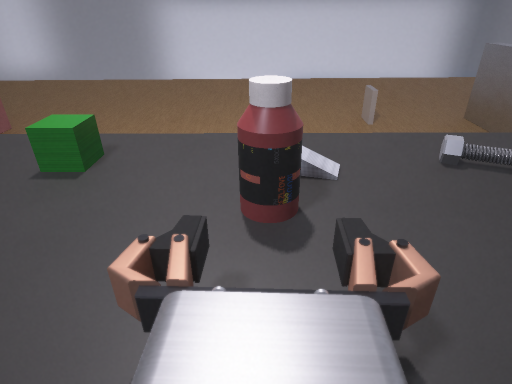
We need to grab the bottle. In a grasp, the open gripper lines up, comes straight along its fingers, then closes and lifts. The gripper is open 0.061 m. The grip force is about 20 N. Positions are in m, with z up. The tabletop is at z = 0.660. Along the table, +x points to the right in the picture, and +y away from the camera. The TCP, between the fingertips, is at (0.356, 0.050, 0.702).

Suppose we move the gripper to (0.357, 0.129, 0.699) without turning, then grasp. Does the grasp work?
No

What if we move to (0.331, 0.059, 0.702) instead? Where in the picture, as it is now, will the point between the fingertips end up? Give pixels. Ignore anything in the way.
(221, 222)

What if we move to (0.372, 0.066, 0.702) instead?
(300, 214)

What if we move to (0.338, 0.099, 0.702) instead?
(237, 185)

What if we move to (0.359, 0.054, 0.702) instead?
(276, 227)

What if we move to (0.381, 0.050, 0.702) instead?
(321, 231)

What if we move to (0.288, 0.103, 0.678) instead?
(164, 214)

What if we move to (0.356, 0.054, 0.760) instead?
(271, 109)
